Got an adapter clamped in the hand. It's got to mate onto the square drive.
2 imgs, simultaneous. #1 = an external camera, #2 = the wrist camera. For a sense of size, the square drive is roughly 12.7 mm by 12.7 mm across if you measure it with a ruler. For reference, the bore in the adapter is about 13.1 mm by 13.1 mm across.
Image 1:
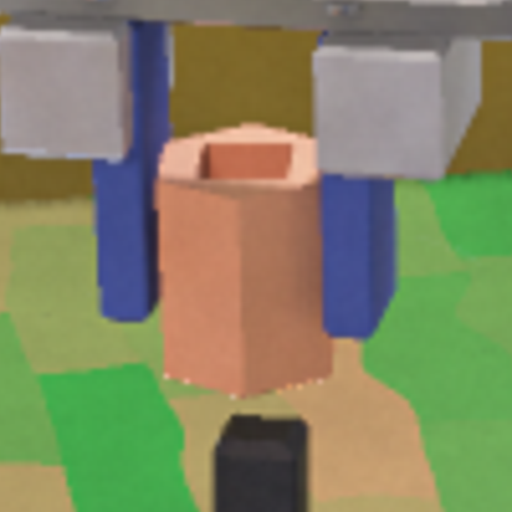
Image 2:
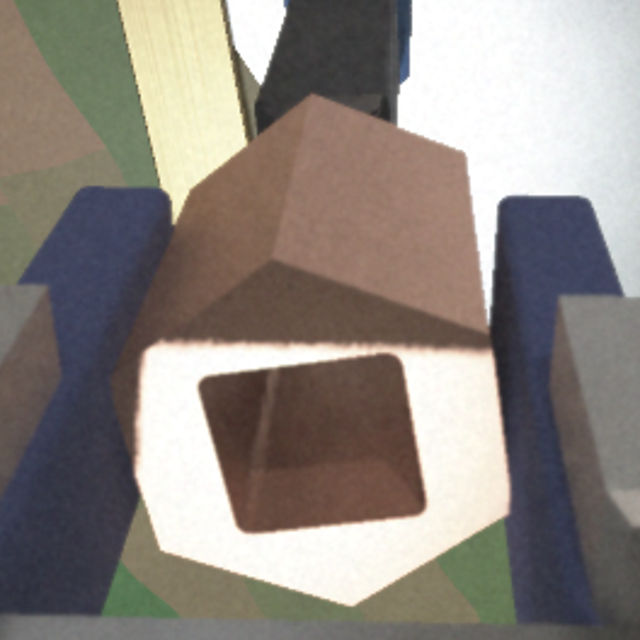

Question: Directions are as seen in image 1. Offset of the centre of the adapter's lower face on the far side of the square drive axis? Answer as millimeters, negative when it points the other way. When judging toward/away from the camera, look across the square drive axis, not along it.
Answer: 3
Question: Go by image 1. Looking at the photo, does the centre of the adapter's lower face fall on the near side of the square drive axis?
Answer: No
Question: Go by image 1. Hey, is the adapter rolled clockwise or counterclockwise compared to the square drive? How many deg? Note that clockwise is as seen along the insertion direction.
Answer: Counterclockwise, 6°
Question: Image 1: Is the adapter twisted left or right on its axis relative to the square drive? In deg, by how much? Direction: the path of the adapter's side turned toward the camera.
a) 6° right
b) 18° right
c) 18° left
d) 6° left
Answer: a
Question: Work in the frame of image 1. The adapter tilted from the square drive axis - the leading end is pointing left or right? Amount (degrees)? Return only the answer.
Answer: Right, 1°
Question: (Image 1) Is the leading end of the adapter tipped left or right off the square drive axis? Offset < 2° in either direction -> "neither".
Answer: neither
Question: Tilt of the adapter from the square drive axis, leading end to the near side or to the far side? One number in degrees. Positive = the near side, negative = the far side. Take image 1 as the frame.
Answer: -3
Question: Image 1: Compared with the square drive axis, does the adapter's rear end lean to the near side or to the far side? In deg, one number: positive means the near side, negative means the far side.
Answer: 3
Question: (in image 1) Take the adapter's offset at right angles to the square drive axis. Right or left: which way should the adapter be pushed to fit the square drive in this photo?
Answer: It should be pushed to the right.
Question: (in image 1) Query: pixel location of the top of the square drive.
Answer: [261, 428]
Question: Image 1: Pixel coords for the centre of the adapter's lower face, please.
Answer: [251, 357]
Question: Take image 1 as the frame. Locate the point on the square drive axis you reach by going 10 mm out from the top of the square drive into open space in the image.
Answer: [260, 364]
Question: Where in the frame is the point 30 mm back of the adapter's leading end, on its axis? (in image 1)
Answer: [245, 165]
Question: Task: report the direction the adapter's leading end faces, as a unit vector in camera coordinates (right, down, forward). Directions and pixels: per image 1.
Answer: [0.05, 0.89, 0.46]
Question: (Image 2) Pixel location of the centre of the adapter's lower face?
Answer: [341, 241]
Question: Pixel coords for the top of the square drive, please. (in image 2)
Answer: [325, 167]
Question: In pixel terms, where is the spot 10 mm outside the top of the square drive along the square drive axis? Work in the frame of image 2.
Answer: [316, 216]
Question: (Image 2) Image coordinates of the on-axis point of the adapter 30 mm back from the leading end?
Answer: [316, 442]
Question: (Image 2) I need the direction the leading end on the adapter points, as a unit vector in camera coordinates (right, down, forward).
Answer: [0.01, -0.49, 0.87]
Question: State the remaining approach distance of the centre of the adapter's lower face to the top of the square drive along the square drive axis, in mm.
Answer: 10 mm
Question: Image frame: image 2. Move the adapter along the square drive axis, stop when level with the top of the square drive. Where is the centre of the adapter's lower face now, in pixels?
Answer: [347, 192]
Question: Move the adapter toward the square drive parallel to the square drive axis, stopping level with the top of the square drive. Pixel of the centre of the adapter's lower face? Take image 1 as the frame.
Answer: [251, 419]
